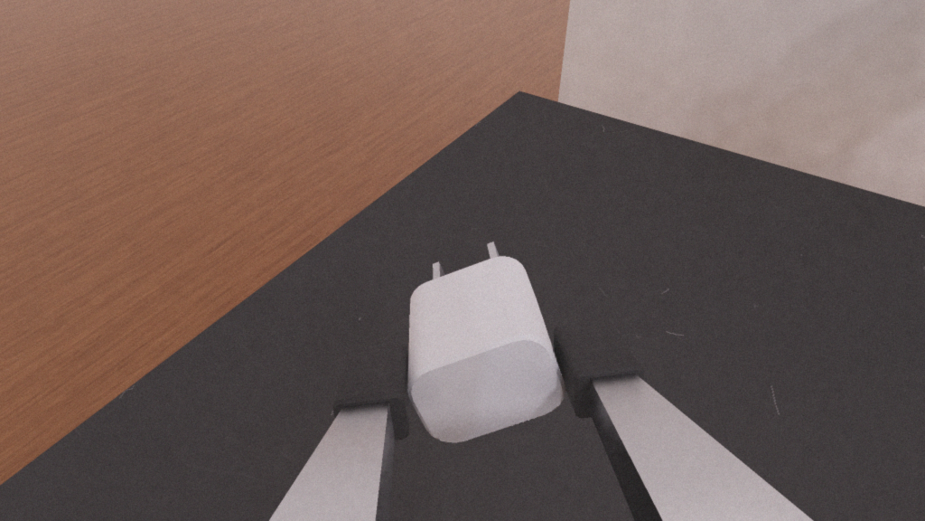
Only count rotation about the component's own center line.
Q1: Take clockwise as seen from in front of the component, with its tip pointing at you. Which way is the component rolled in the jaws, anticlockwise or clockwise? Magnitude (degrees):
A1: Clockwise, 16°

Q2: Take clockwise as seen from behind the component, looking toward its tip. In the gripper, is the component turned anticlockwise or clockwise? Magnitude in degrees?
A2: Anticlockwise, 16°

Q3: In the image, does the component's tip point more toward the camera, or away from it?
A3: Away

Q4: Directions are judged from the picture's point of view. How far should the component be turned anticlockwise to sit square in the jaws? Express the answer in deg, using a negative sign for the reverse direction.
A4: -16
